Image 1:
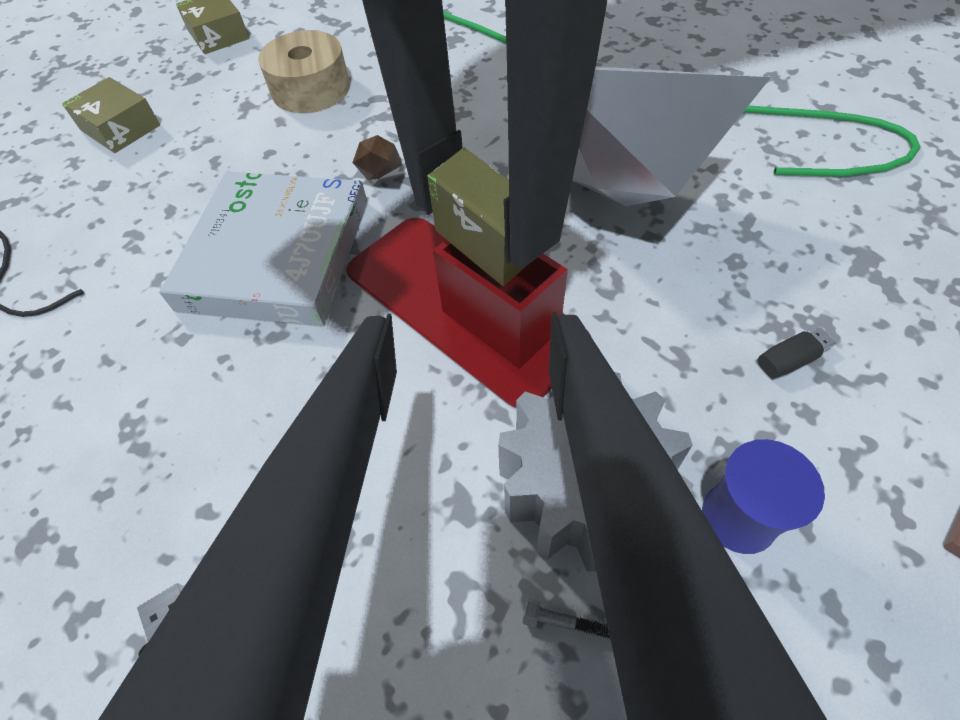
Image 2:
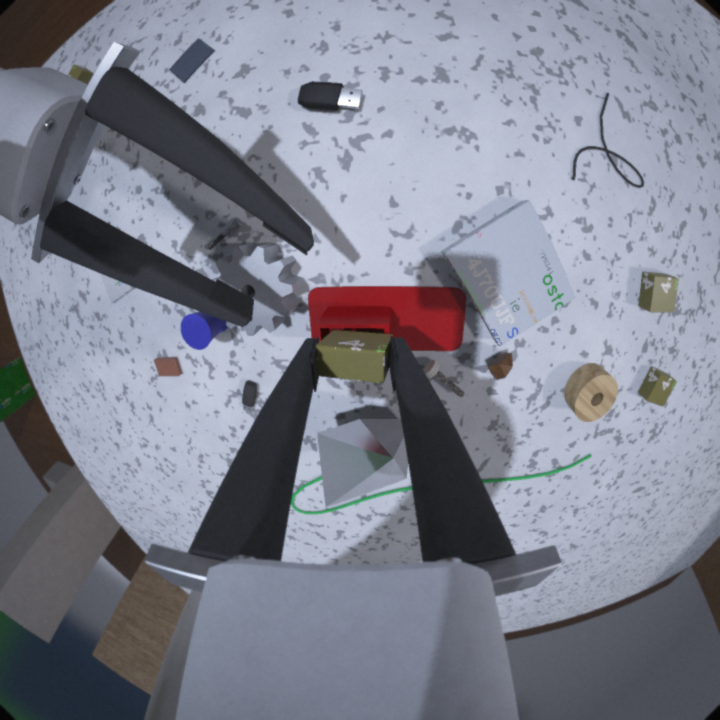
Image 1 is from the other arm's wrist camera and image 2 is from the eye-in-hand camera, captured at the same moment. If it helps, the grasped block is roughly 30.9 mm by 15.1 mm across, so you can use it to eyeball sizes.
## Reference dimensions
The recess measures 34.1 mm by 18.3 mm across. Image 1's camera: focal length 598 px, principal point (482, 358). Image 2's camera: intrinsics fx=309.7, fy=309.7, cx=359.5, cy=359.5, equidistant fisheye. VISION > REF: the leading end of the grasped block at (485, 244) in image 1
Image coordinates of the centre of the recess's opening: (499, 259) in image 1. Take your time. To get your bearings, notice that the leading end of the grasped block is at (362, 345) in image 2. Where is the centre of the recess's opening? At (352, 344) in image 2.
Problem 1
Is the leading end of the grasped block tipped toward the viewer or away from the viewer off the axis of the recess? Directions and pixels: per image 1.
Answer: Away
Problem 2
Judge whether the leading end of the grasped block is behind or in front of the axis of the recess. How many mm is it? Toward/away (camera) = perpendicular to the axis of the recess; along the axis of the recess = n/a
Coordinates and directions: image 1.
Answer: Behind, 4 mm
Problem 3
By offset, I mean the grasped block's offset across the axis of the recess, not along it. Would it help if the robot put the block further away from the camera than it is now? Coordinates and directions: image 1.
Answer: No
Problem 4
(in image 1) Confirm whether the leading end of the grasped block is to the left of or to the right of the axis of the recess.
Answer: Left
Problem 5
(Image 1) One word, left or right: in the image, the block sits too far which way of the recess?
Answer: left
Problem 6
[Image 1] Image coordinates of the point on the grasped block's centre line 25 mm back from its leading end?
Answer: (483, 193)
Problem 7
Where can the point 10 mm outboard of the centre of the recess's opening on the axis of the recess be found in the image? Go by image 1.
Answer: (498, 237)
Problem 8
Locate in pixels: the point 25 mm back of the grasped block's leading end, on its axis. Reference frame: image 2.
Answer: (350, 363)
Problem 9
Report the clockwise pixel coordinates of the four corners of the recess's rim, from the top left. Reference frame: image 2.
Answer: (319, 328), (384, 328), (384, 360), (322, 359)
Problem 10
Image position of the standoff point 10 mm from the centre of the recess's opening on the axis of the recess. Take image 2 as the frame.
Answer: (350, 351)
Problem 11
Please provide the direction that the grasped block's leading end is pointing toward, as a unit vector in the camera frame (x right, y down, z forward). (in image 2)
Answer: [0.22, -0.34, 0.91]
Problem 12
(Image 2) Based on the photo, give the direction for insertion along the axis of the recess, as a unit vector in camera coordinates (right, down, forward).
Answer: [0.11, -0.43, 0.90]
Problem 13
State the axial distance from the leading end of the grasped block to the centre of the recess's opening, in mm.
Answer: 3 mm
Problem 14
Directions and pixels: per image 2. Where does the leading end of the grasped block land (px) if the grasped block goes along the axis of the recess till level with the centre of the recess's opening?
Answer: (363, 343)
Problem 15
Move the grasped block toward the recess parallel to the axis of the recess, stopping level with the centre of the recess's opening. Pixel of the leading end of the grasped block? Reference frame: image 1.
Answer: (485, 251)
